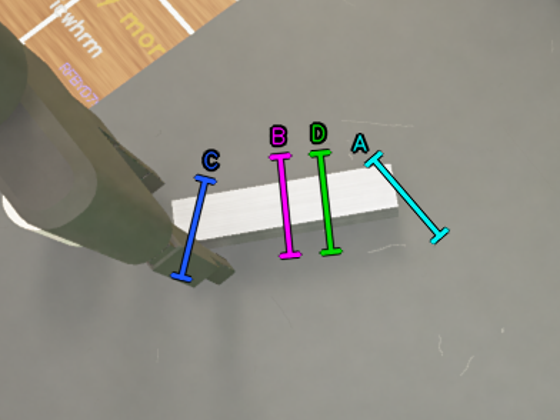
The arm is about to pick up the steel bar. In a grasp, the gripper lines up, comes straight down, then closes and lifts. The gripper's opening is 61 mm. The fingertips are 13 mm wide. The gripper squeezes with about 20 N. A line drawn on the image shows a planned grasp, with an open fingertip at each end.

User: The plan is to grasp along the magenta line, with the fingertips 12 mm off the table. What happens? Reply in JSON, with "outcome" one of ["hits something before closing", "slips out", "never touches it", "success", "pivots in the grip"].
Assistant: {"outcome": "success"}
